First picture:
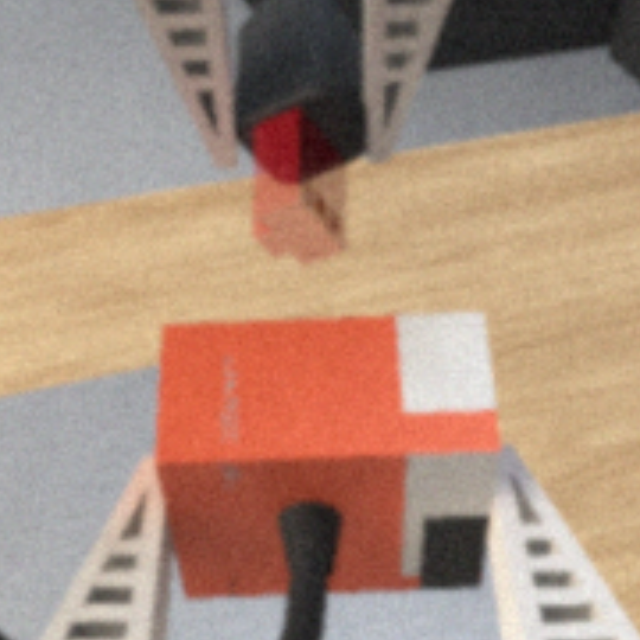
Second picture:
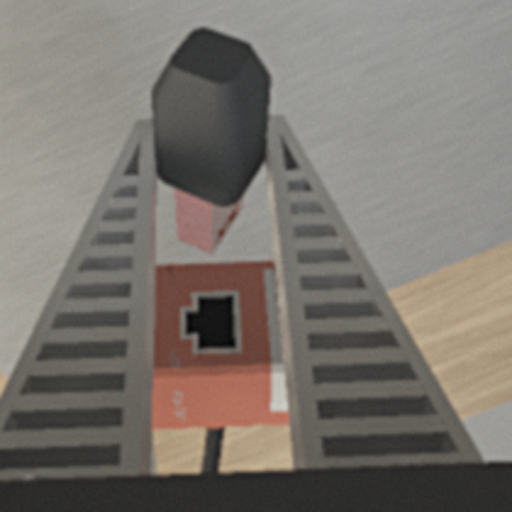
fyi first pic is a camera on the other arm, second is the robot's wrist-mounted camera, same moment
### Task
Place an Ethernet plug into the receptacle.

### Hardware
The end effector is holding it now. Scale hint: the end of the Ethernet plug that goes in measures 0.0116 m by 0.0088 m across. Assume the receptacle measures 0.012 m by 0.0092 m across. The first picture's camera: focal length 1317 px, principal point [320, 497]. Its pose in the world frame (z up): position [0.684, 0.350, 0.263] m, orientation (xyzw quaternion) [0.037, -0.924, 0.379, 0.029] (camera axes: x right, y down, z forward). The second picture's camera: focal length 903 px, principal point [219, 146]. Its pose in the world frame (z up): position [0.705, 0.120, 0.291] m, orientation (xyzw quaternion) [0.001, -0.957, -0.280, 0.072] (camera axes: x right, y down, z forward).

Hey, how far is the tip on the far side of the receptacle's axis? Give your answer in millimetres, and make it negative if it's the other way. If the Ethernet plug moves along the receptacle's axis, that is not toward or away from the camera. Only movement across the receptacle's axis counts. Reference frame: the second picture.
2.3
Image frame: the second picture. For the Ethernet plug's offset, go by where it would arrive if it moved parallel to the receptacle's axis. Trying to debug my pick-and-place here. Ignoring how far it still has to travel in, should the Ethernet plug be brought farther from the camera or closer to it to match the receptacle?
Closer
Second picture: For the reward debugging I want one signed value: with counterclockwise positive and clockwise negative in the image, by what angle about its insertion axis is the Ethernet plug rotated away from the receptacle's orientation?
-30°
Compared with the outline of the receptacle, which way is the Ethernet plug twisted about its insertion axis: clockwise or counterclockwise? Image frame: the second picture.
It's twisted clockwise.
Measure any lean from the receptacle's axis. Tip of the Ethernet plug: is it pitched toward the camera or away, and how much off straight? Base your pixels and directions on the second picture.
Away, 6°
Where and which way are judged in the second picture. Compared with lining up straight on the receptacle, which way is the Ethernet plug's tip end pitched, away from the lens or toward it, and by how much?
Away from the lens, 6°
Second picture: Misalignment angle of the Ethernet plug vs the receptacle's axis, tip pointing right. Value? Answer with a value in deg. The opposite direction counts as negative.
-1
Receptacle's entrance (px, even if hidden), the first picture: [306, 377]
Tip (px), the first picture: [301, 234]
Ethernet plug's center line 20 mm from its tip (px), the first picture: [301, 114]
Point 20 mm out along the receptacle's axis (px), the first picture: [303, 249]
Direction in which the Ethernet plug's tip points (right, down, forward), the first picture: [0.00, 0.88, -0.47]
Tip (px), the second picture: [211, 222]
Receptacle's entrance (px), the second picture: [216, 321]
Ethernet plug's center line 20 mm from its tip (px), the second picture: [211, 145]
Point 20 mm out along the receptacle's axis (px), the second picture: [213, 251]
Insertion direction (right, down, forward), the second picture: [0.02, 0.73, 0.68]
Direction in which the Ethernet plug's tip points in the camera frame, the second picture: [-0.01, 0.66, 0.75]
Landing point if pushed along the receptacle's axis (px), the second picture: [214, 312]
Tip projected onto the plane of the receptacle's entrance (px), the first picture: [305, 390]
